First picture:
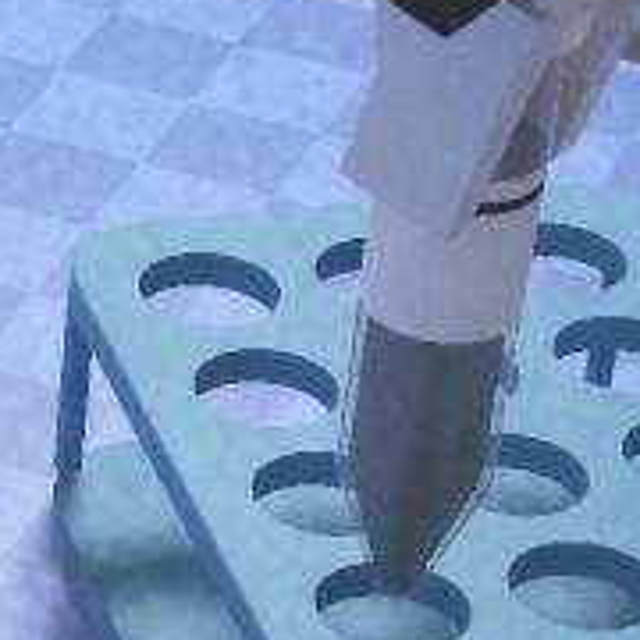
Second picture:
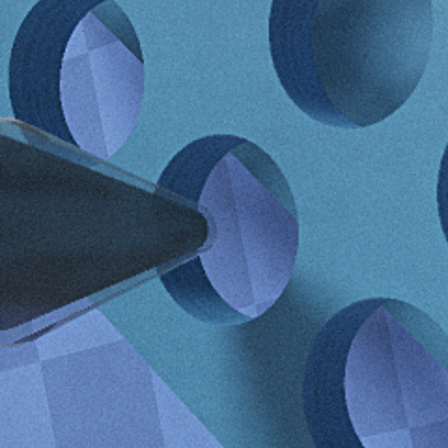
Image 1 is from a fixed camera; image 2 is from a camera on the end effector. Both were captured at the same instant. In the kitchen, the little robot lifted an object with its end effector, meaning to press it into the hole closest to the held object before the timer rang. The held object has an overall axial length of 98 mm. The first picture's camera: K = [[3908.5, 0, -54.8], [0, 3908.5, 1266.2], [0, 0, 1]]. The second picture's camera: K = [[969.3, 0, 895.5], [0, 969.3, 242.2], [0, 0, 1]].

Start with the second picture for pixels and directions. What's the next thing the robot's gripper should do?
It's lined up and straight, so guide it straight in.
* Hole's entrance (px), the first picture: (392, 606)
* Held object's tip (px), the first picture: (395, 589)
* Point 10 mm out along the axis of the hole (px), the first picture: (401, 549)
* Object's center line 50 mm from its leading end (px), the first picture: (442, 289)
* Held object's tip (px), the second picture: (198, 229)
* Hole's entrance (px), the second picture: (221, 230)
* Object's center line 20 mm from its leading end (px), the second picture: (8, 232)
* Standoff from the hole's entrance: 2.9 mm
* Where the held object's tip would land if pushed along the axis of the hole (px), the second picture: (221, 229)
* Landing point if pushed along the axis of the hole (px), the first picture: (392, 605)
